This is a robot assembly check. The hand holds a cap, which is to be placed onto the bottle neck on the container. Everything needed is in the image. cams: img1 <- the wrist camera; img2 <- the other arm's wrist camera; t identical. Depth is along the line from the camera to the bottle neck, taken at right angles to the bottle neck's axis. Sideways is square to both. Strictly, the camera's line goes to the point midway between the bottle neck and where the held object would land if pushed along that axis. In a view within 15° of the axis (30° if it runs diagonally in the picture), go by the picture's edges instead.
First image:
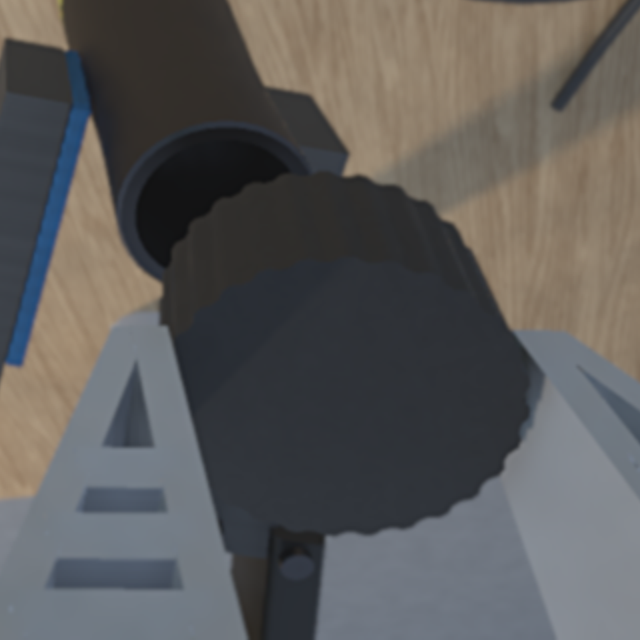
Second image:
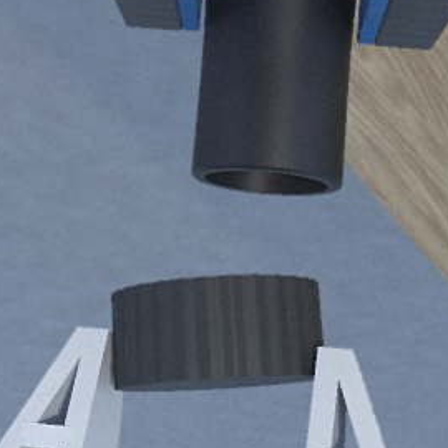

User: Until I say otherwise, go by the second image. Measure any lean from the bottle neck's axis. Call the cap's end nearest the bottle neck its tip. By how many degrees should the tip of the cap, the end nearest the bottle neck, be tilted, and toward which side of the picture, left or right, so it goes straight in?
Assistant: 8° to the right
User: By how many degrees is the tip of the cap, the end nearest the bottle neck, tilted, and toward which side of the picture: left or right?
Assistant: 8° to the left
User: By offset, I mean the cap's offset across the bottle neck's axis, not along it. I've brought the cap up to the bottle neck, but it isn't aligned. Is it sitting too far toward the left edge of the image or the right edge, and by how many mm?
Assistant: The left edge, 5.4 mm
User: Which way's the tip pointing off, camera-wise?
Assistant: Away from the camera.
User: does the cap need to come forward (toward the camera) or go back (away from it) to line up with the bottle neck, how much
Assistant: forward, 0.9 mm
